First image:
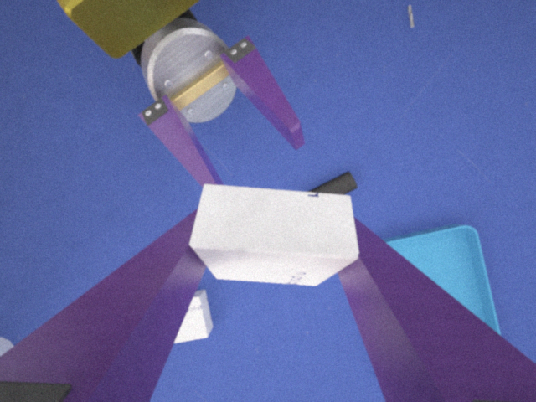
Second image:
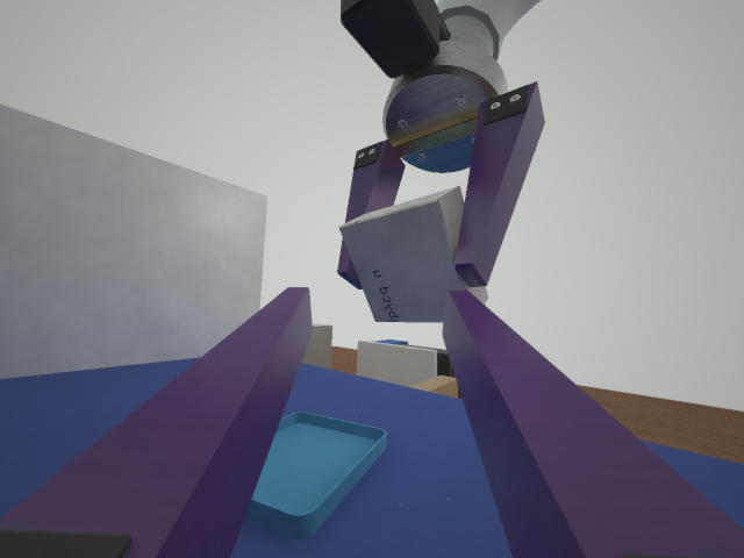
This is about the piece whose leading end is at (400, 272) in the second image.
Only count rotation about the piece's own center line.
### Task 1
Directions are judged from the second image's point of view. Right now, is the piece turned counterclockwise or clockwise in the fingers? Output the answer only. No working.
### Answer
counterclockwise

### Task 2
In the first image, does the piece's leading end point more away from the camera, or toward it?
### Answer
away
